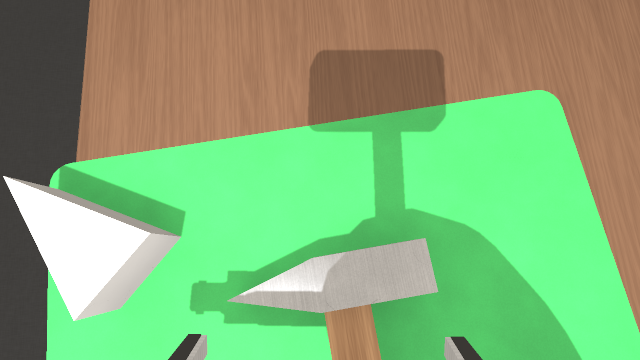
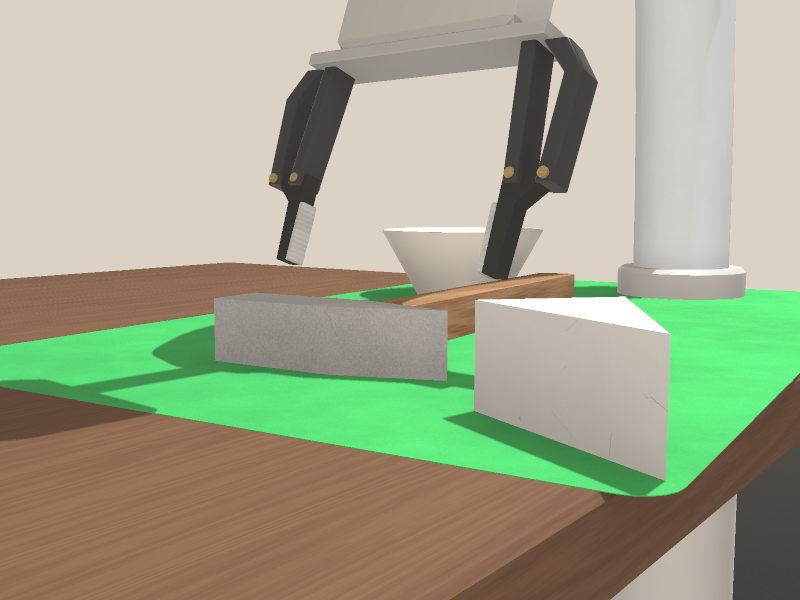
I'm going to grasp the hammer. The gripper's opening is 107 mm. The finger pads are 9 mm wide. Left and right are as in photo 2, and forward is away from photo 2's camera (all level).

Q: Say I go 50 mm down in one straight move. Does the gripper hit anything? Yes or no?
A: Yes
